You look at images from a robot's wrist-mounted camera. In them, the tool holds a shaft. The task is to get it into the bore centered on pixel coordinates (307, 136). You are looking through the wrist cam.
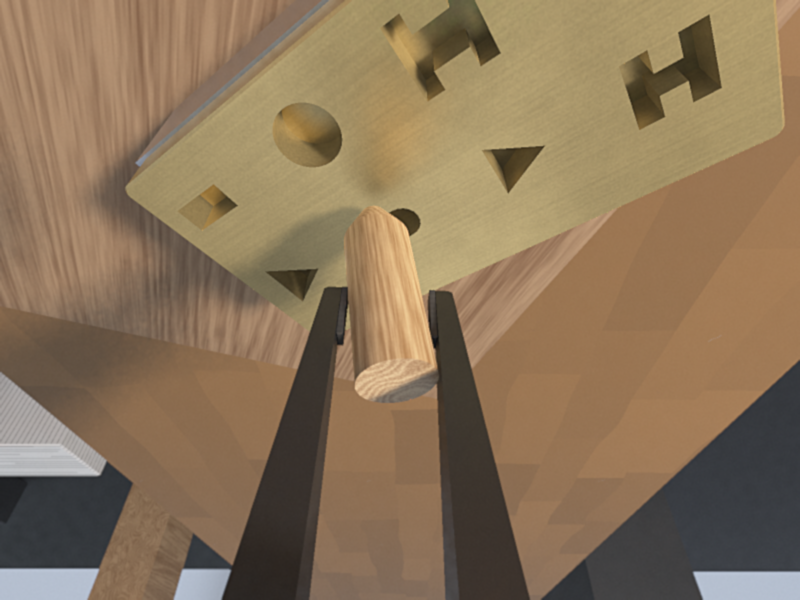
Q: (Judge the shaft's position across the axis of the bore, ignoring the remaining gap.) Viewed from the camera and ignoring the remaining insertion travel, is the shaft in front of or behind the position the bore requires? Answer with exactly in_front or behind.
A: behind
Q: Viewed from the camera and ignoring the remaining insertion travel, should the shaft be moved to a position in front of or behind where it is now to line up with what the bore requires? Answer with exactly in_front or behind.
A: in_front
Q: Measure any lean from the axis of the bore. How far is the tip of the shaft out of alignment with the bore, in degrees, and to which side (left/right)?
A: 8 degrees, left
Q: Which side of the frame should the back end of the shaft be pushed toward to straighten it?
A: Left
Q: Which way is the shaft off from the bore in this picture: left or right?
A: right
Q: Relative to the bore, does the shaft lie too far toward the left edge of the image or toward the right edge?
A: It lies too far toward the right edge.
